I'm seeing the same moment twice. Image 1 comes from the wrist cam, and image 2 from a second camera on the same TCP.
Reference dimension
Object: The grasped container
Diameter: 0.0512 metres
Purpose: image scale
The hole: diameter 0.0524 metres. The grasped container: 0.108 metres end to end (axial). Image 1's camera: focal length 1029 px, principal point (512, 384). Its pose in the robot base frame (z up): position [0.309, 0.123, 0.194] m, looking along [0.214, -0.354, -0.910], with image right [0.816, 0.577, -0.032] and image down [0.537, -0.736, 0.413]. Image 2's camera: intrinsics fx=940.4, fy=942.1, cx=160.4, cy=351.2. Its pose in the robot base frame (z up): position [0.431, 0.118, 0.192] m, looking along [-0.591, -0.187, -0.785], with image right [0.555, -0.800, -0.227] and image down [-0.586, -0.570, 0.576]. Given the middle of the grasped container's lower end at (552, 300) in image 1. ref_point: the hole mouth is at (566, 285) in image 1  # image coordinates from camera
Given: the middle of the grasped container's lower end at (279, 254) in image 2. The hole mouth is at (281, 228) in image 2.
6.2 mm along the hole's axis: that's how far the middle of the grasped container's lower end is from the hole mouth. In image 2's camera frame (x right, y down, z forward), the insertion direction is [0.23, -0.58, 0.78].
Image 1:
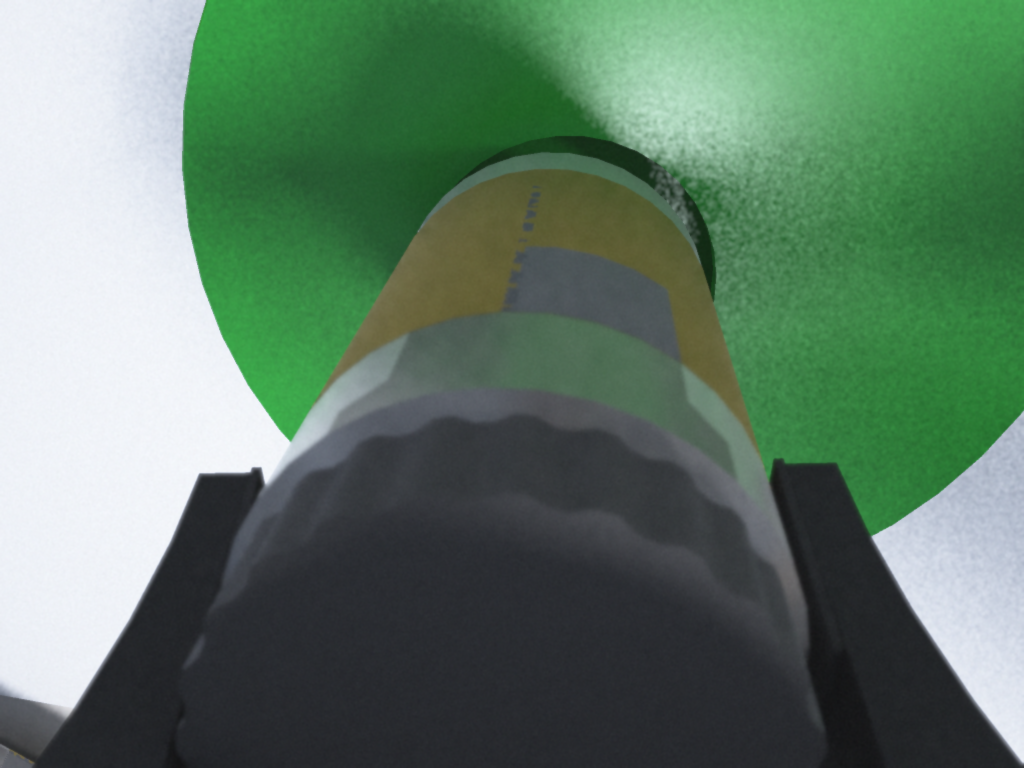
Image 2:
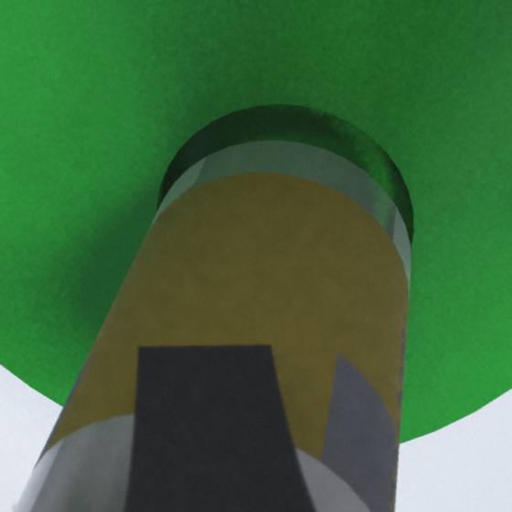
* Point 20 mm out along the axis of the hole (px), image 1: (568, 326)
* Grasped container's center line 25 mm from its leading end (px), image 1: (545, 355)
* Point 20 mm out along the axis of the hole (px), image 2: (267, 279)
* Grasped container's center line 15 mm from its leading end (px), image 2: (268, 296)
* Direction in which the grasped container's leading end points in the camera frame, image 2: [0.24, -0.61, 0.76]
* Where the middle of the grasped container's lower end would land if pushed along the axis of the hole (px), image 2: (283, 239)
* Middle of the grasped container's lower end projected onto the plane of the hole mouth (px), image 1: (552, 288)
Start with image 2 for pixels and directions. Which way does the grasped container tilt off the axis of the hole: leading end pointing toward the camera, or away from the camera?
Toward
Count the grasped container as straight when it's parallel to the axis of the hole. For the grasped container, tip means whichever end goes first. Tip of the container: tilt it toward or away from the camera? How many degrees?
Away, 3°
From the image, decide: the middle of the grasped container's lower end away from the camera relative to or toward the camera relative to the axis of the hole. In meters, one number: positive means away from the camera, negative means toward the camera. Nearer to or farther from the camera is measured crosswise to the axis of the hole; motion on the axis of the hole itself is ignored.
0.0023
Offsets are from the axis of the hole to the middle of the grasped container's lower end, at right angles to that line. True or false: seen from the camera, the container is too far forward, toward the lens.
False
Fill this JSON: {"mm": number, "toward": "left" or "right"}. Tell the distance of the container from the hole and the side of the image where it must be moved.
{"mm": 1.0, "toward": "left"}
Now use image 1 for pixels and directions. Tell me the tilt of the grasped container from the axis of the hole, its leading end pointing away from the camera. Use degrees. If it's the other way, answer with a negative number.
1
